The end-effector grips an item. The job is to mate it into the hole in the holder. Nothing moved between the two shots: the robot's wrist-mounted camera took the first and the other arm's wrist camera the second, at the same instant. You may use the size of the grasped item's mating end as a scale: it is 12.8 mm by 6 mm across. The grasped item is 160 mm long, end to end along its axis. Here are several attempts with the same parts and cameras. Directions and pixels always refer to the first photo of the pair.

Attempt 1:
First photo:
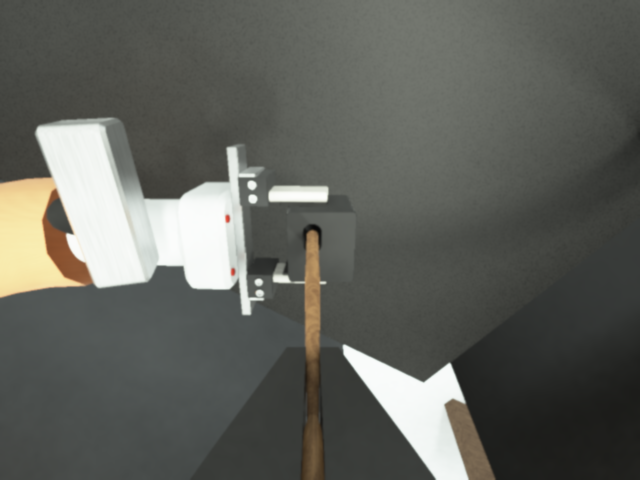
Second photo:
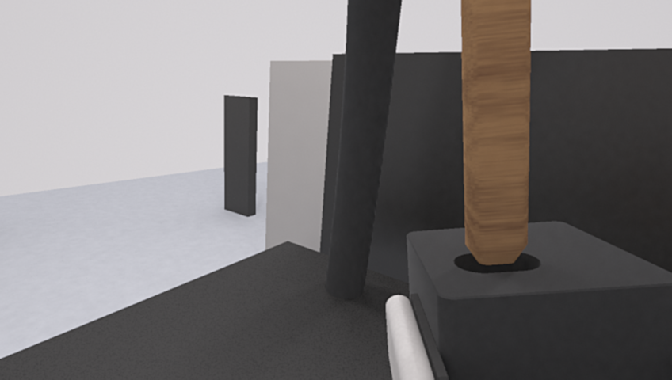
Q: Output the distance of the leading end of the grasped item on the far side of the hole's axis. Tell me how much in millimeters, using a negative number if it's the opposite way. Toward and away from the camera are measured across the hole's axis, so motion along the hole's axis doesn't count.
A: 0.0
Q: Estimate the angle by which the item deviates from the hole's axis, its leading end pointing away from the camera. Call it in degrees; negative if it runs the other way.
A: 0.0
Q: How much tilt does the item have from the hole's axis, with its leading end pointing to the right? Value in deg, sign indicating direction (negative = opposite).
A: 0.0
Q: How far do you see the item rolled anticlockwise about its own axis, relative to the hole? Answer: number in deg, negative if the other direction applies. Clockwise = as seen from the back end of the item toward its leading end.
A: 0.0
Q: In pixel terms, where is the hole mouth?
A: [312, 238]
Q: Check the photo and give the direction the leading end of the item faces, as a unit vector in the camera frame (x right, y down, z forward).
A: [0.00, -0.36, 0.93]

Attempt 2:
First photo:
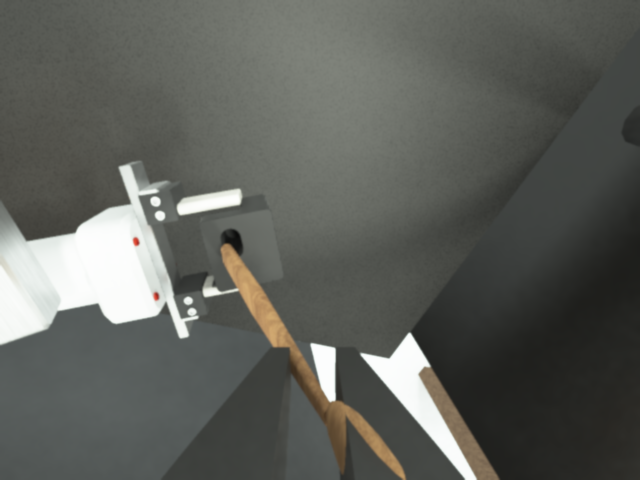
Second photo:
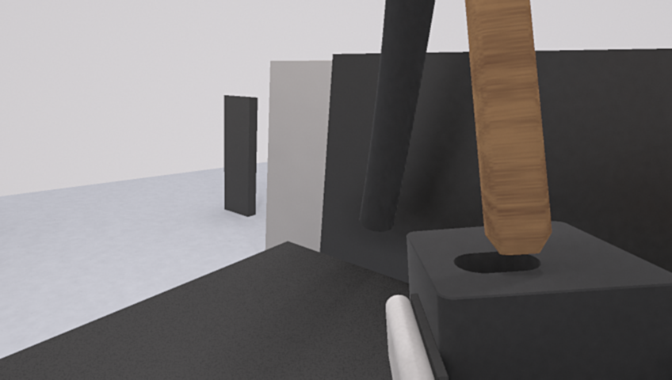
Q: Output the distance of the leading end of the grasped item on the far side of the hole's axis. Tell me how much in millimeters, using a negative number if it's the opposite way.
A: 4.2
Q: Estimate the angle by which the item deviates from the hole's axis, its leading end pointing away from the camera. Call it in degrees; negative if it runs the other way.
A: 3.4
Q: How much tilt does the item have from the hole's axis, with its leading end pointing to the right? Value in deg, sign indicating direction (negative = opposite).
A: -12.9
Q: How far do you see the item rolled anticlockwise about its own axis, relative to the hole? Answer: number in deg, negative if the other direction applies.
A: -3.8
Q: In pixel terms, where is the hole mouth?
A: [232, 243]
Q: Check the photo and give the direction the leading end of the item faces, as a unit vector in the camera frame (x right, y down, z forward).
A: [-0.43, -0.28, 0.86]

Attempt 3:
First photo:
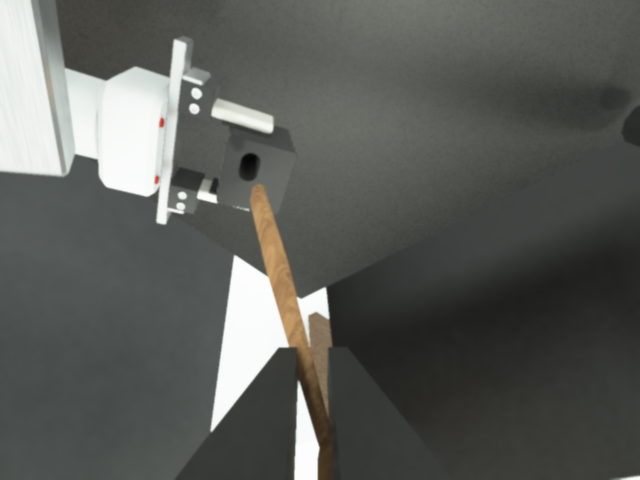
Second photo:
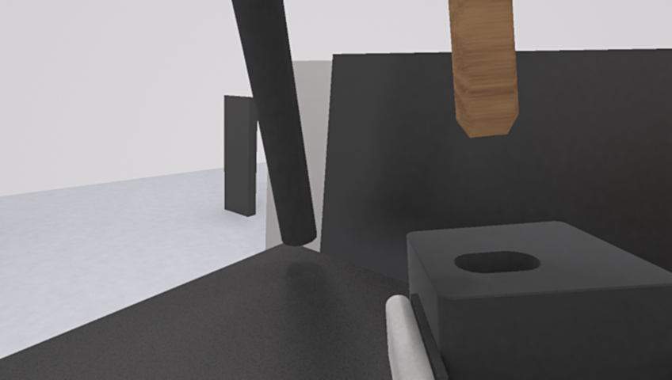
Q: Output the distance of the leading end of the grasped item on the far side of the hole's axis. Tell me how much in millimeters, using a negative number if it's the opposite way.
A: 0.6
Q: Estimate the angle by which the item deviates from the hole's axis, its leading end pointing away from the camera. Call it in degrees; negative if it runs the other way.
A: -0.9
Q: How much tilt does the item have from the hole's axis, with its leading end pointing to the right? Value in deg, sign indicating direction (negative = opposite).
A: -6.4
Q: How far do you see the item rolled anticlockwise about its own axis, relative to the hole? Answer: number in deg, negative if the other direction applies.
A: 3.1
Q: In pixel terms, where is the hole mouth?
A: [249, 167]
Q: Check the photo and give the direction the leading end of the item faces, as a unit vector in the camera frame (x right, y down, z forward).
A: [-0.27, -0.61, 0.75]

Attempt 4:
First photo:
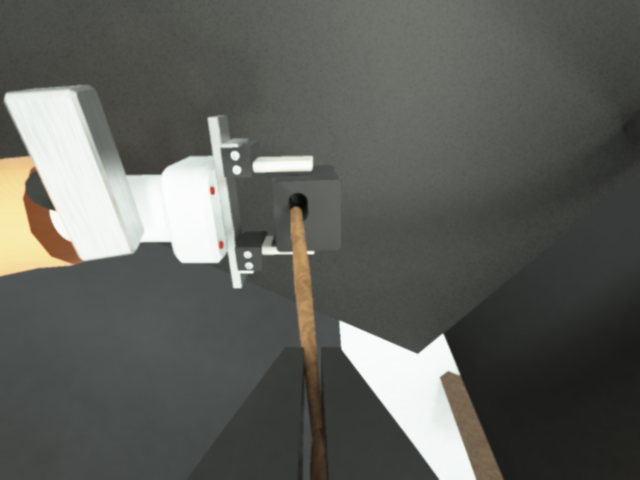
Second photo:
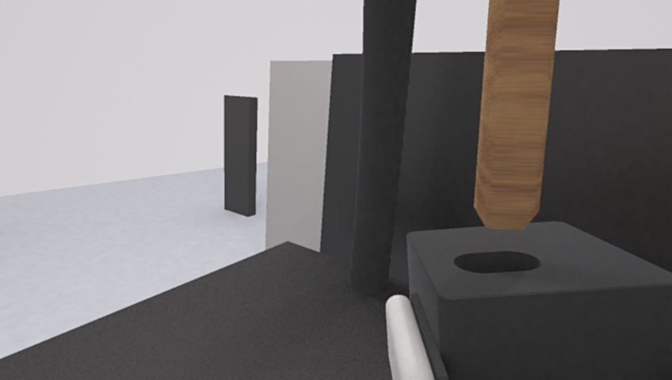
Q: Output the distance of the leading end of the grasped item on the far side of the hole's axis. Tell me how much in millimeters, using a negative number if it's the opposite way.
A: 1.3
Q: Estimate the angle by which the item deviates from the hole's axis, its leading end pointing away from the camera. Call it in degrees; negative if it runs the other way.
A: -5.6
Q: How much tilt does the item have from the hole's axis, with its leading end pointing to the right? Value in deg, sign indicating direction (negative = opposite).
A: -3.7
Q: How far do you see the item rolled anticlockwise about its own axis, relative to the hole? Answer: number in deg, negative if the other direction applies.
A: -1.7
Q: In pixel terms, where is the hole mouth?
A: [298, 207]
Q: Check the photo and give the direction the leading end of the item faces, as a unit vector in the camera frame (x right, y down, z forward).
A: [-0.09, -0.49, 0.86]
